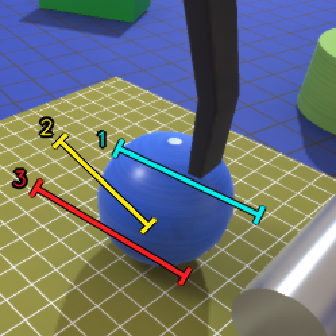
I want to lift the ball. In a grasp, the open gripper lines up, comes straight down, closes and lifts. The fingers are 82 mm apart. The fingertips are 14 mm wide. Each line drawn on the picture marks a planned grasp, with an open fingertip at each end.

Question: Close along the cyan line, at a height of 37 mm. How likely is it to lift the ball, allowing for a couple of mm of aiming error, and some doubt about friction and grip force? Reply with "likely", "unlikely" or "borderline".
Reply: likely
